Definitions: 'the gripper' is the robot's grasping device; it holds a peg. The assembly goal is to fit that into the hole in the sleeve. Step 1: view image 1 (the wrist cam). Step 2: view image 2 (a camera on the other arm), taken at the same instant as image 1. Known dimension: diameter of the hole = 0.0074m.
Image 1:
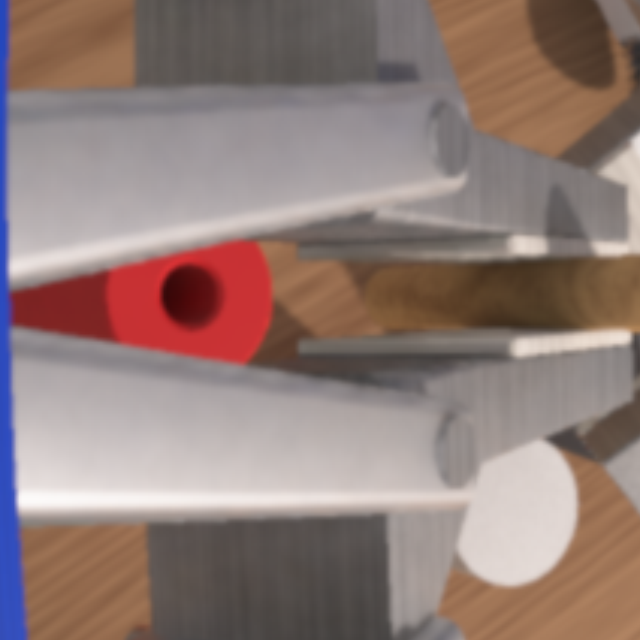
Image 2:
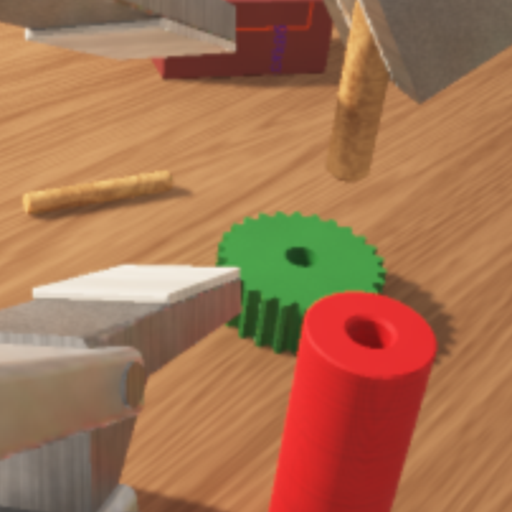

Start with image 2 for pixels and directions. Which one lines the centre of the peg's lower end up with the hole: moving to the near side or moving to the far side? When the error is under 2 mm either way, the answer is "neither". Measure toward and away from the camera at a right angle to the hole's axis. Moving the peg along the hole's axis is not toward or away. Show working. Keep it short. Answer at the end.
Image 2: tip at (346, 173), hole at (370, 331)
Image 1: tip at (387, 298), hole at (190, 294)
Let g be the gap along the axis, d the offset away from image 2's camera, and s the offset to the right in image 2
s ≈ -8.4 mm
In image 2 it looks 20.5 mm out along the axis: 0.79 g + 0.61 d + 0.02 s = 20.5
In image 1 it looks 20.0 mm out along the axis: 0.36 g - 0.58 d - 0.73 s = 20.0
Solving: g = 30.2 mm, d = -5.2 mm
=> Far side
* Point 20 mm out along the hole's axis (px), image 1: (259, 291)
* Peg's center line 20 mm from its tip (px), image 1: (494, 295)
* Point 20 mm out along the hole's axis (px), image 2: (395, 227)
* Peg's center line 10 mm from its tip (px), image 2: (358, 109)
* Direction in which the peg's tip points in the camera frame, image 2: [-0.08, 0.85, 0.52]
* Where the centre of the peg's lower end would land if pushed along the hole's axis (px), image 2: (314, 338)
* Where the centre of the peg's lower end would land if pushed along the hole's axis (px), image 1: (267, 301)
